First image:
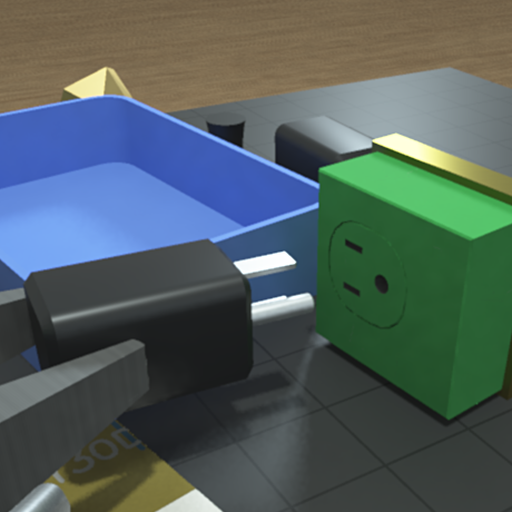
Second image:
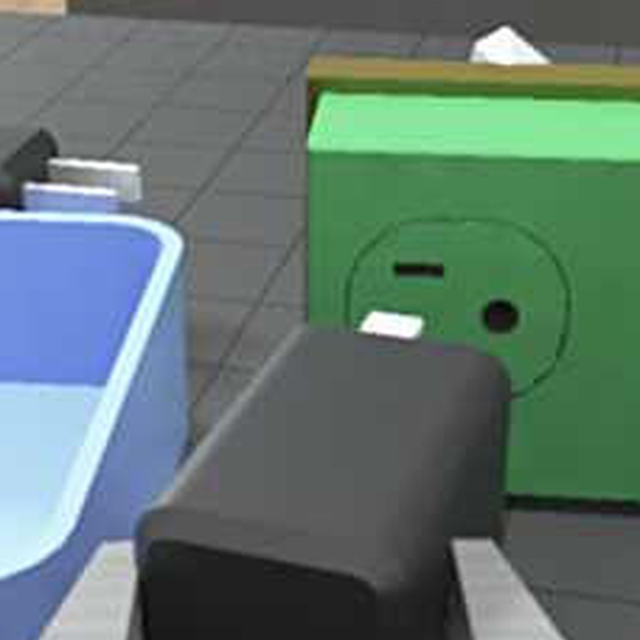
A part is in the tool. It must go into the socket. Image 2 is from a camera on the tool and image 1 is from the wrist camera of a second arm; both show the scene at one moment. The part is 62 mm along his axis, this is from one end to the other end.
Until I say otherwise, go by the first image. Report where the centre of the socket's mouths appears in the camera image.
(365, 275)
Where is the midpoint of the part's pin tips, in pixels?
(300, 291)
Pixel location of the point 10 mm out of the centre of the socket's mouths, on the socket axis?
(336, 287)
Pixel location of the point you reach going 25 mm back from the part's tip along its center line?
(204, 313)
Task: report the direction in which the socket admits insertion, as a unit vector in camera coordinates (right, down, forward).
[0.76, -0.34, 0.55]
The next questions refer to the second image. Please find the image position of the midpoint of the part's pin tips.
(436, 373)
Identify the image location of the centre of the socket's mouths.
(455, 315)
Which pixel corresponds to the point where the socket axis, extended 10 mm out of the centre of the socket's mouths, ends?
(453, 348)
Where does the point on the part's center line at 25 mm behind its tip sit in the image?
(378, 470)
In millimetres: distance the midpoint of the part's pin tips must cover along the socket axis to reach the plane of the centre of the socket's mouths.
20.4 mm
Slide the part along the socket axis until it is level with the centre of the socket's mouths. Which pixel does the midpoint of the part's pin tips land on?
(441, 304)
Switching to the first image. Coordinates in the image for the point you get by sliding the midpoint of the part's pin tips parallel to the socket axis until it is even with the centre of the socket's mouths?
(361, 267)
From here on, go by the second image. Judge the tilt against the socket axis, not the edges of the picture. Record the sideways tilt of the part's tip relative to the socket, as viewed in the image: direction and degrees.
Right, 13°
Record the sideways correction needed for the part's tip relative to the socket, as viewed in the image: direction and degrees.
Left, 13°
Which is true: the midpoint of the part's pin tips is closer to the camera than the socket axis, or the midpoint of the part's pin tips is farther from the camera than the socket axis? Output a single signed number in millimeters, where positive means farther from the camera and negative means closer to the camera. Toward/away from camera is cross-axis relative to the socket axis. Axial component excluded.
-1.5
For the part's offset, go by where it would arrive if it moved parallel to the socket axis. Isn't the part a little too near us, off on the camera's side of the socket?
Yes
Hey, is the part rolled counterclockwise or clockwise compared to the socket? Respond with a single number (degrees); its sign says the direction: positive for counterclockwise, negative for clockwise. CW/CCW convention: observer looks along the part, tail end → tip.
0
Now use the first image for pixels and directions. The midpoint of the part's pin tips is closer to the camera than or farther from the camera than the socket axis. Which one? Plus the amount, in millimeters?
0.6 mm farther
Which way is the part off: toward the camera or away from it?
Away from the camera, 0.6 mm.
